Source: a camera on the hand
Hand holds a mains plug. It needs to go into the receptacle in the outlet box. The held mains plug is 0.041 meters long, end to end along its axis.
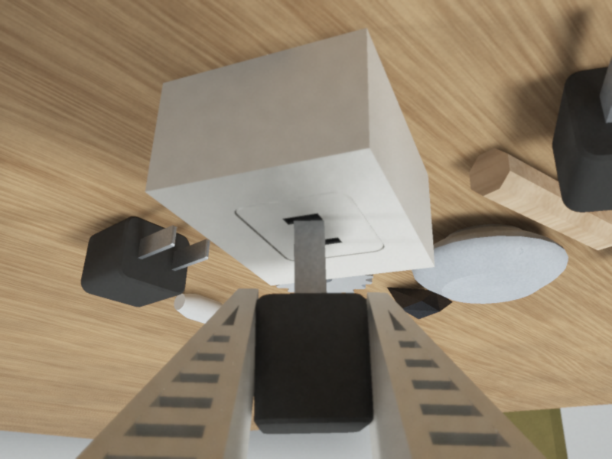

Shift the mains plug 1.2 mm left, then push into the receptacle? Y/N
No. That move goes the wrong way. Swing the mains plug's tail end 3° left, pivoting on its tip. Roll it 23° counterclockwise, as seen from its tail end. Move the mains plug 1.2 mm right. Then slide it straight in.

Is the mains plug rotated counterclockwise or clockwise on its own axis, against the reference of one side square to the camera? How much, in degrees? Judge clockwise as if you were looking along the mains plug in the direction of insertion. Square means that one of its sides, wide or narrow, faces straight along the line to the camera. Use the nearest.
Clockwise, 2°
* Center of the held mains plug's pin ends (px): [308, 232]
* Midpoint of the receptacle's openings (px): [313, 231]
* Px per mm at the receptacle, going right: 4.6
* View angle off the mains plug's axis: 67°
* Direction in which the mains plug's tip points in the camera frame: [-0.02, -0.92, 0.40]

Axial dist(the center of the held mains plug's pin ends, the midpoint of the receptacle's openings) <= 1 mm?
Yes
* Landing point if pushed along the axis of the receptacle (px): [308, 231]
